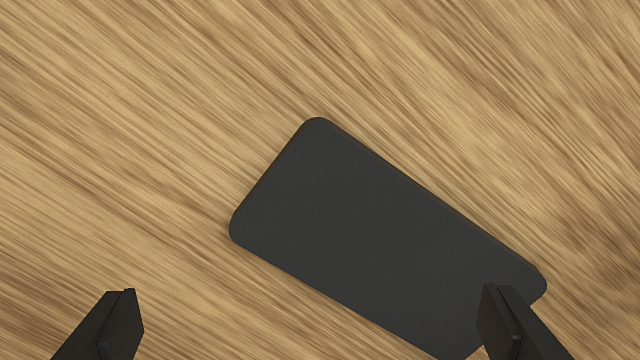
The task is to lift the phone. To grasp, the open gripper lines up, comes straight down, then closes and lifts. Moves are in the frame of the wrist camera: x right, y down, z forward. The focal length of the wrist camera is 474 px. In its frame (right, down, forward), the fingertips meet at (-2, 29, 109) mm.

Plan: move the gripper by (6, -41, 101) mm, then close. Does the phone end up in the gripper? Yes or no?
No
